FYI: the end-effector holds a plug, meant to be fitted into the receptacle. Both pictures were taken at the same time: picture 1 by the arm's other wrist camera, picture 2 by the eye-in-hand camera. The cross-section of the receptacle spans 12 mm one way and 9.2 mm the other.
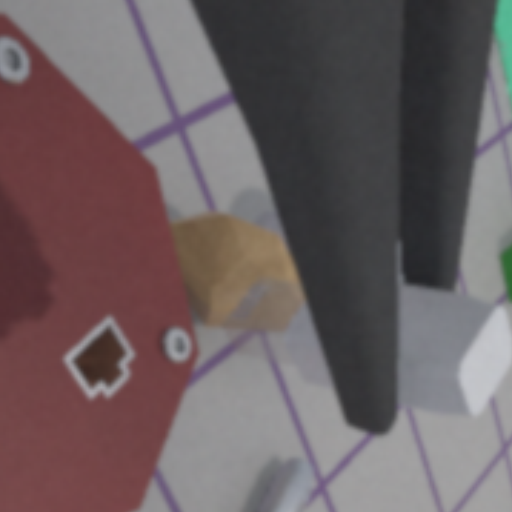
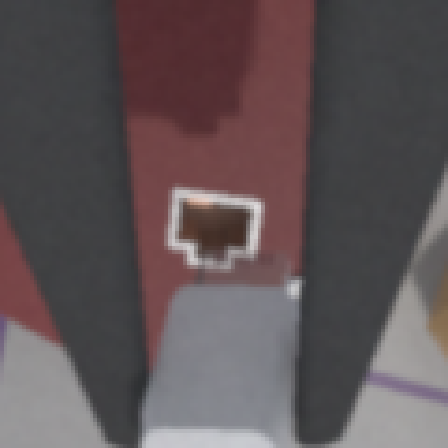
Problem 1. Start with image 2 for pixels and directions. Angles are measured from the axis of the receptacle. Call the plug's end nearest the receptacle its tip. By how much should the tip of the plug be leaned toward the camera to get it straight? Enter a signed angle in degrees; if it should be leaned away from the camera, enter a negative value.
-8°
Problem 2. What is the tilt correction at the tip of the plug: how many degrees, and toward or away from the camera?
8° away from the camera
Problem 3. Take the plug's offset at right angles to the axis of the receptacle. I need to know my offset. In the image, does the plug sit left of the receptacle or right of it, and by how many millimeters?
Right of it, 4.3 mm
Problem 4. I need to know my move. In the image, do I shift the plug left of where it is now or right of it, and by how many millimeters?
Left of it, 4.3 mm
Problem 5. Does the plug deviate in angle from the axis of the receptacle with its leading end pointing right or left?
Right
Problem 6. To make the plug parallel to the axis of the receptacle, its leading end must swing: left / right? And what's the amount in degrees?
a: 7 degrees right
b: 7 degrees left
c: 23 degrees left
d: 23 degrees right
b
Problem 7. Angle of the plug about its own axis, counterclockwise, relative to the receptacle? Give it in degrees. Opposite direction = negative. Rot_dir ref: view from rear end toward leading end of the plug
9
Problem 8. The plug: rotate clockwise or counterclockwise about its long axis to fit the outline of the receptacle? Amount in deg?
Clockwise, 9 degrees
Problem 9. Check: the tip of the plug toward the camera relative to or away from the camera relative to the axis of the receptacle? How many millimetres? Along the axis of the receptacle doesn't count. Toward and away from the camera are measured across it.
Toward, 4.1 mm
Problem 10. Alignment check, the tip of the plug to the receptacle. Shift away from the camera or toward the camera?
Away
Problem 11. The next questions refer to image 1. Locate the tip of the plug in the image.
[247, 315]
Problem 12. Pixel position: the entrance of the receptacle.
[100, 356]
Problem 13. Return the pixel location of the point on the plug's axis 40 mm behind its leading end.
[450, 354]
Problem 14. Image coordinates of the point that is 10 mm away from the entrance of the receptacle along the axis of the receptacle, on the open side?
[135, 355]
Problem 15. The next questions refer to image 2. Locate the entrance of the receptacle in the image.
[214, 224]
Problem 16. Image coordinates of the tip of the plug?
[246, 274]
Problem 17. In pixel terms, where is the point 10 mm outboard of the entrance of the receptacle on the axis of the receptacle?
[215, 243]
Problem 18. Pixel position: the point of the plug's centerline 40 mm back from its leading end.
[215, 440]
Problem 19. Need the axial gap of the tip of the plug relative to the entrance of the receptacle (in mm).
38.7 mm
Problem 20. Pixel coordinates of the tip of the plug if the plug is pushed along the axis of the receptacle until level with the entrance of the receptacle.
[240, 196]
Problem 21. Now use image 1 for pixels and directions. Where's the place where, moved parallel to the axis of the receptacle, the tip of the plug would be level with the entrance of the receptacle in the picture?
[97, 324]
